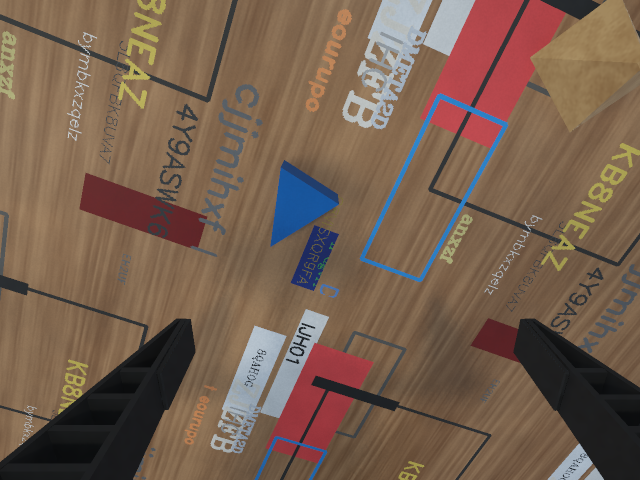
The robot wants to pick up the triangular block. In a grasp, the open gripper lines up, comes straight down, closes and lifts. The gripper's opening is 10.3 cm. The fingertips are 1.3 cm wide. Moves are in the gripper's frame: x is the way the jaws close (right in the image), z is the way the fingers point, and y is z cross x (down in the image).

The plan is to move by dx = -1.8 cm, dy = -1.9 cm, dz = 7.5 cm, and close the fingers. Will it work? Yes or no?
Yes

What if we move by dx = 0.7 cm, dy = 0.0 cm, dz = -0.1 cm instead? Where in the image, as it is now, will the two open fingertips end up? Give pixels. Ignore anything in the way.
[214, 336] and [538, 336]

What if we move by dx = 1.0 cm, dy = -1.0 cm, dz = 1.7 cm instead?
[233, 282] and [527, 281]

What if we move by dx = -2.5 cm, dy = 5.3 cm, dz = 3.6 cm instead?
[176, 384] and [402, 384]

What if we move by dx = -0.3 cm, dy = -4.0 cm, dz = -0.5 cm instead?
[158, 223] and [539, 222]
